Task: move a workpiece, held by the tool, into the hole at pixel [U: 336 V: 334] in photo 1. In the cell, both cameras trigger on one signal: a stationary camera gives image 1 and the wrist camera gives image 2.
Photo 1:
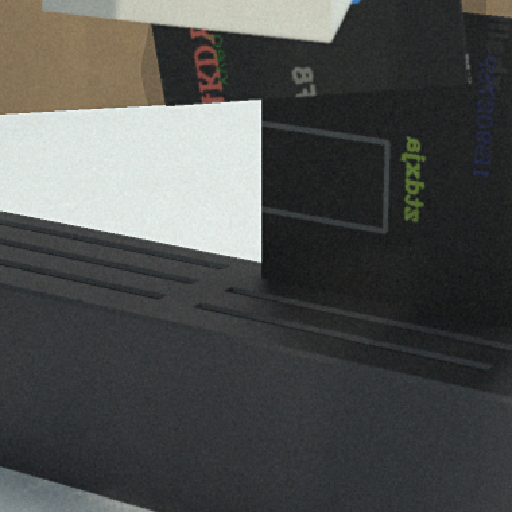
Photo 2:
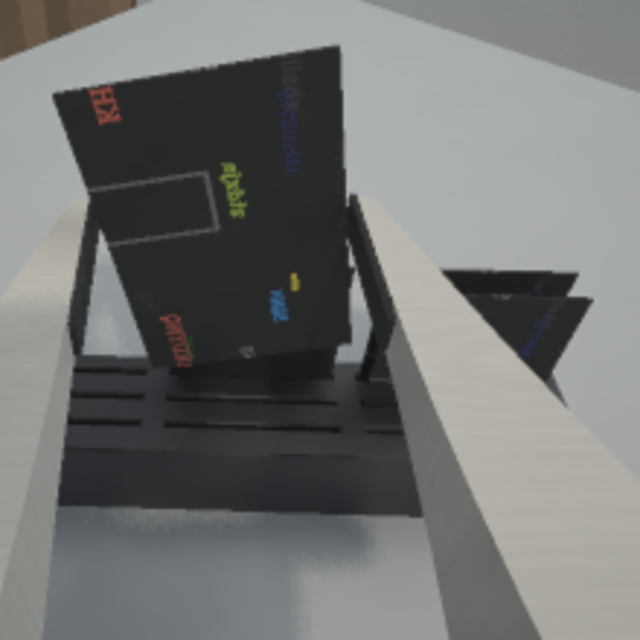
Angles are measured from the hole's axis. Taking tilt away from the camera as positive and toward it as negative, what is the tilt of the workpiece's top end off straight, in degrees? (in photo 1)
+5°
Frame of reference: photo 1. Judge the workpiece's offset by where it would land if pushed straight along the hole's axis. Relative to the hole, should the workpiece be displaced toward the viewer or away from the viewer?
Away from the viewer
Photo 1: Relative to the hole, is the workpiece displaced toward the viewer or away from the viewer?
Toward the viewer
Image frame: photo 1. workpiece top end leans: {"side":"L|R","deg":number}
{"side":"L","deg":9}
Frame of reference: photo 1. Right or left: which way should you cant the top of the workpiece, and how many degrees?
Right, 9 degrees
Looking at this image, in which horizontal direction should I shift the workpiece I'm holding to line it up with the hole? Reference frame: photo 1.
To the right.
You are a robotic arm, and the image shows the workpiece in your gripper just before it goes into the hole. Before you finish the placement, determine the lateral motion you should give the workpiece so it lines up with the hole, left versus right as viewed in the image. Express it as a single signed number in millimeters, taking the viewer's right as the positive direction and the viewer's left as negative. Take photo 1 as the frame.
+5 mm
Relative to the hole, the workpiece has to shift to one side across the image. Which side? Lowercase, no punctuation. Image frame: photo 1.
right
